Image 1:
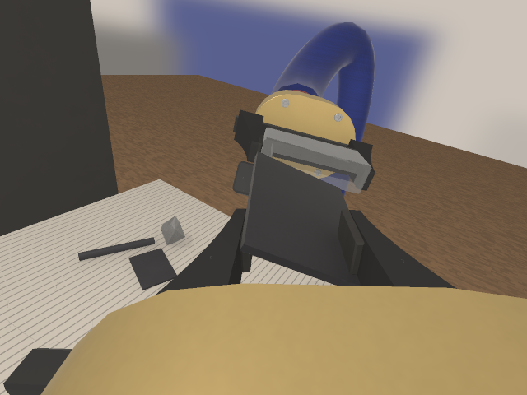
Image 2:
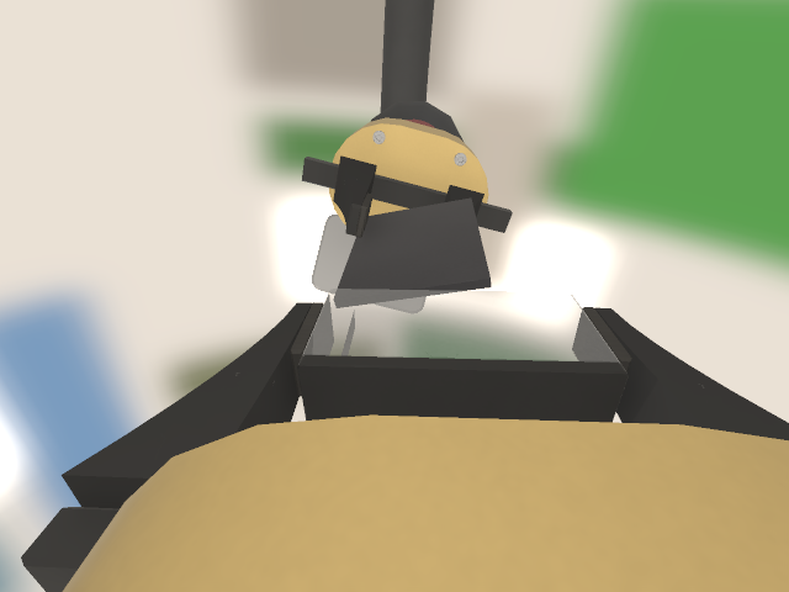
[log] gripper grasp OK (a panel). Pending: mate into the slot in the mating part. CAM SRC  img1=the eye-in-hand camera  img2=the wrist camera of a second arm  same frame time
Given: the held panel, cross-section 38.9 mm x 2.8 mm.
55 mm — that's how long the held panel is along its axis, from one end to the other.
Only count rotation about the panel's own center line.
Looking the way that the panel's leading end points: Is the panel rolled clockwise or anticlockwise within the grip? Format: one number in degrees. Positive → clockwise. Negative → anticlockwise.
25

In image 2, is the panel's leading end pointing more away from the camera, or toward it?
toward
